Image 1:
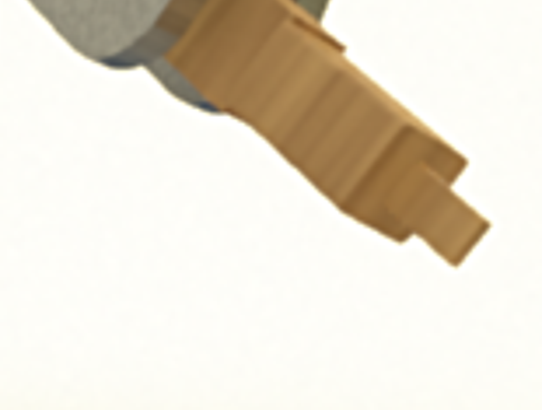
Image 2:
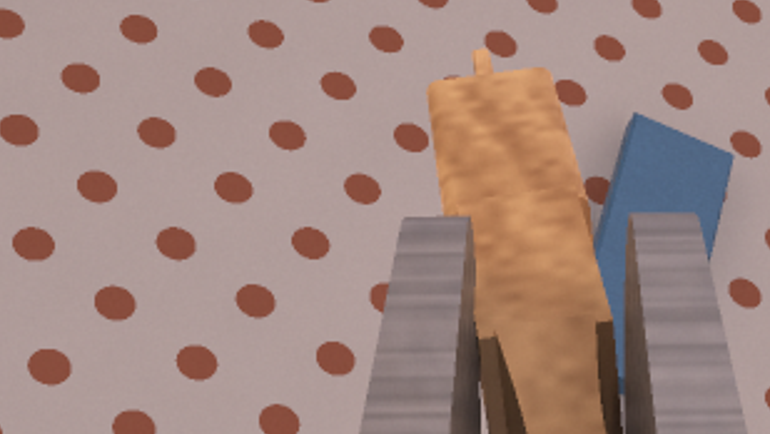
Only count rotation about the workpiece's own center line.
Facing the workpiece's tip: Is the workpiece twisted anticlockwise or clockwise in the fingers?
clockwise
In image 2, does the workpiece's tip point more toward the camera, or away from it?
away
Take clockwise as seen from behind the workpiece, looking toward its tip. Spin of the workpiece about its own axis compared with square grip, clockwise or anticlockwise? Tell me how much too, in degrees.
5° anticlockwise
